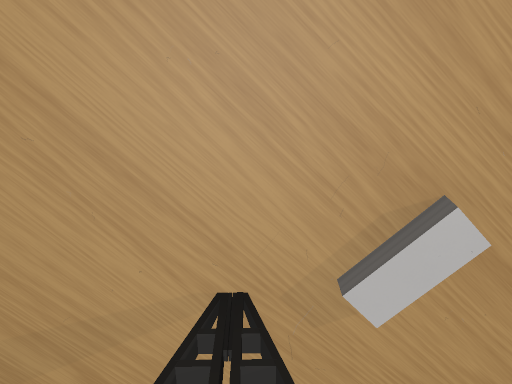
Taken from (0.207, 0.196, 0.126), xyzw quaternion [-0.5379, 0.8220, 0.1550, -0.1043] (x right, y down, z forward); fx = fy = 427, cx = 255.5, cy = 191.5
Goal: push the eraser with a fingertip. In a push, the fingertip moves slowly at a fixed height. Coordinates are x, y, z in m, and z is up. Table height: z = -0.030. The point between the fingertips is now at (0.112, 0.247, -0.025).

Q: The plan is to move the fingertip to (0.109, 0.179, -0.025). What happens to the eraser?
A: It slides along with almost no turn.

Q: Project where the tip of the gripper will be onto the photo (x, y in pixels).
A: (388, 246)
